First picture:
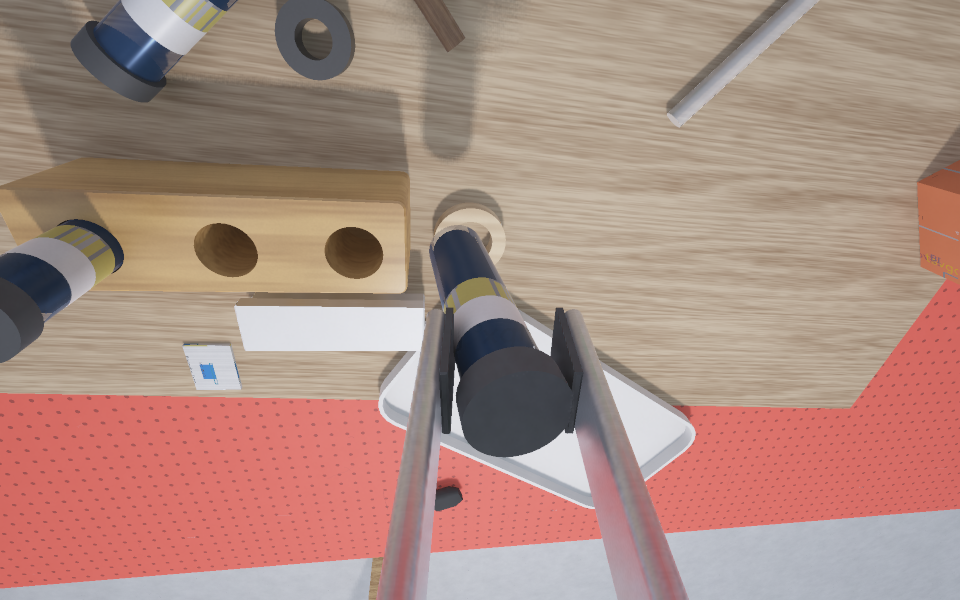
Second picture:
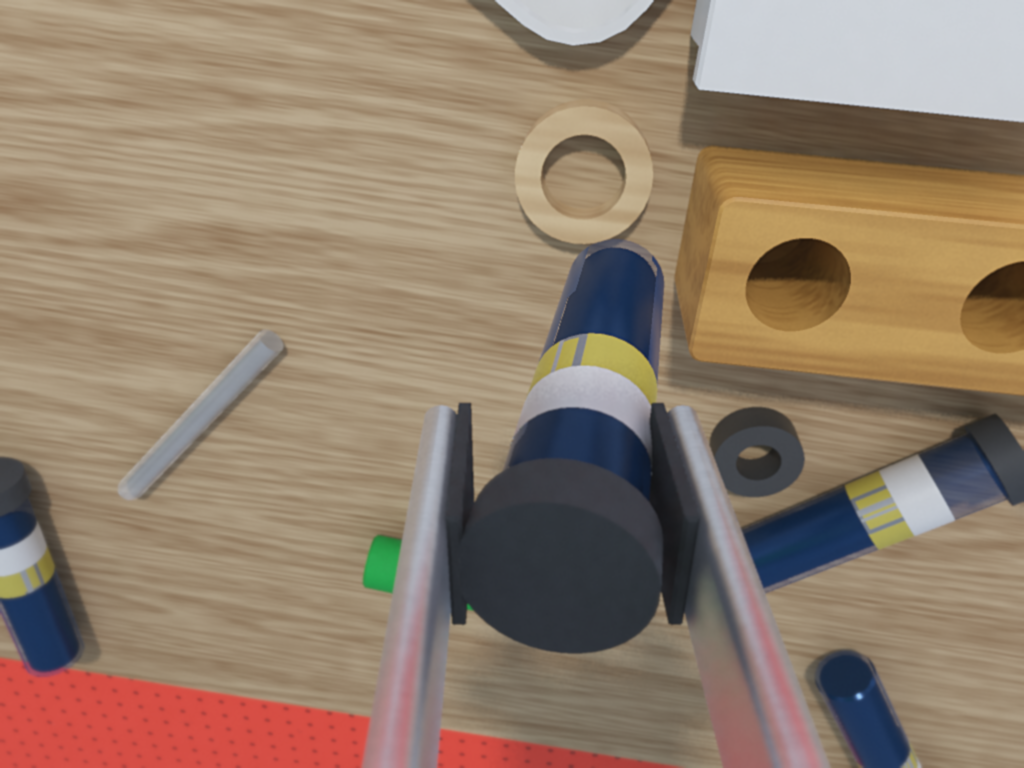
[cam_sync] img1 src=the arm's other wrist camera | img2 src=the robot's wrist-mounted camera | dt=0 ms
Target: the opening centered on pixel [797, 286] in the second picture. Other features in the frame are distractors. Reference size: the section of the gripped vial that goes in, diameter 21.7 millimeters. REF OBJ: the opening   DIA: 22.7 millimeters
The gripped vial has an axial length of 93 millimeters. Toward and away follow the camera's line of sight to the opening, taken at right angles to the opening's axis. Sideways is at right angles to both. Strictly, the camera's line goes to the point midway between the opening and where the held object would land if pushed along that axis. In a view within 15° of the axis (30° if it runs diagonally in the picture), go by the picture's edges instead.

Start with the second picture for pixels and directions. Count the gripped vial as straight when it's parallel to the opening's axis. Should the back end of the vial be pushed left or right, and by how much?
Right, 5°

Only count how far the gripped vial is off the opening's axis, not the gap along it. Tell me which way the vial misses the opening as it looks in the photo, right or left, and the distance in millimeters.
Left, 37.7 millimeters
